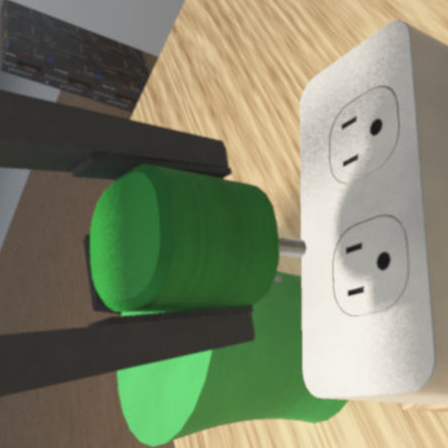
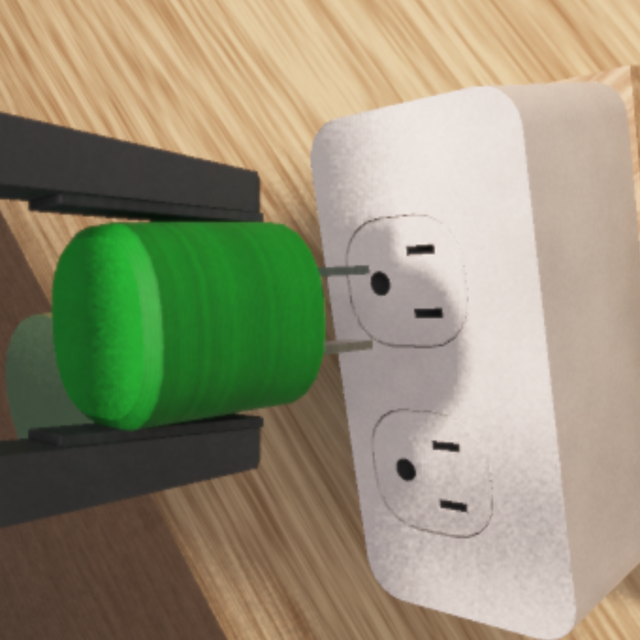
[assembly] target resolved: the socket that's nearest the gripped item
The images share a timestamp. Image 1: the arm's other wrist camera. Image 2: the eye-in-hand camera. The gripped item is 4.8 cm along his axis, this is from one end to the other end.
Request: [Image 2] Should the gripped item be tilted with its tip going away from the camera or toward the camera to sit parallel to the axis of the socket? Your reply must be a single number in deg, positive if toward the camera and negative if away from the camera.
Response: -5
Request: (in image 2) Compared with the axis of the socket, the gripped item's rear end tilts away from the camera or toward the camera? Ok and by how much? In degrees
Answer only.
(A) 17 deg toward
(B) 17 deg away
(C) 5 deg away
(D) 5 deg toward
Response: C
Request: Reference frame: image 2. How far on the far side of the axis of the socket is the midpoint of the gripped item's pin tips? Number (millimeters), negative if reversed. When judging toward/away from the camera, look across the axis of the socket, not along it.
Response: -4.5
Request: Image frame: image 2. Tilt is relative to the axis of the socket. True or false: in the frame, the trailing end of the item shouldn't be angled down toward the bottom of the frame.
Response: False
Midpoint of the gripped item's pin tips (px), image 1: (284, 253)
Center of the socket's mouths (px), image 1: (367, 265)
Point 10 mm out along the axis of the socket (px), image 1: (340, 259)
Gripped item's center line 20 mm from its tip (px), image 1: (225, 248)
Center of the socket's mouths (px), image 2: (403, 282)
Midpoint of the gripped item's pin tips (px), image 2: (339, 307)
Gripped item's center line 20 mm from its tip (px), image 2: (249, 314)
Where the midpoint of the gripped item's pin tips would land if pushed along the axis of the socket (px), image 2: (422, 281)
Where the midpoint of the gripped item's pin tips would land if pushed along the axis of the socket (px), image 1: (356, 269)
